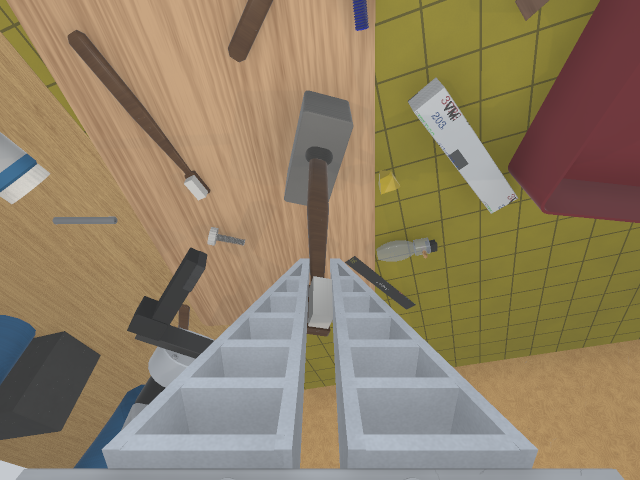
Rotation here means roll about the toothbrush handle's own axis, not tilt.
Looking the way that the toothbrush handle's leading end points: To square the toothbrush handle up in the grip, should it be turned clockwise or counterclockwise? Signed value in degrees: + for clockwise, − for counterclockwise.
-14
